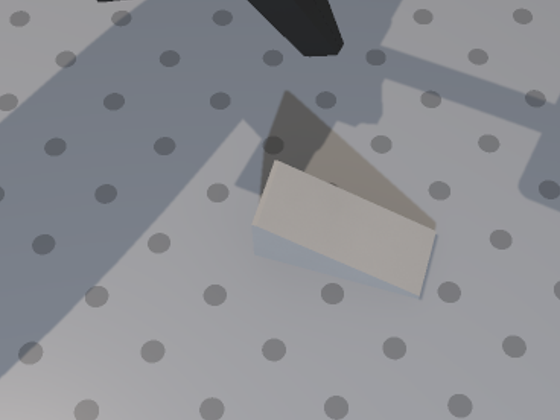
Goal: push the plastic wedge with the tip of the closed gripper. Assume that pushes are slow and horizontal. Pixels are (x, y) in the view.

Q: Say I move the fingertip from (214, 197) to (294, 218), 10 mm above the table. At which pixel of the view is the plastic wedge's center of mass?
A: (324, 228)

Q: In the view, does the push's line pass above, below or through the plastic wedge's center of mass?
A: Through it

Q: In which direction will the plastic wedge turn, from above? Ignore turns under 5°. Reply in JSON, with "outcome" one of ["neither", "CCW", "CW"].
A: {"outcome": "neither"}
